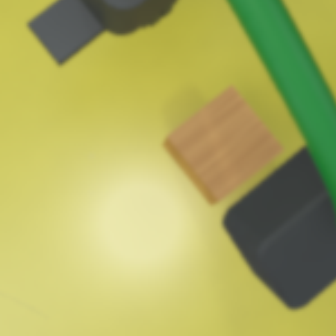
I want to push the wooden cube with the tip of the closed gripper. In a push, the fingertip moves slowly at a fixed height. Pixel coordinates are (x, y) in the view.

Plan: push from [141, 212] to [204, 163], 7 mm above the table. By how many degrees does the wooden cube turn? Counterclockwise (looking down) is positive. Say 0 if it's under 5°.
0
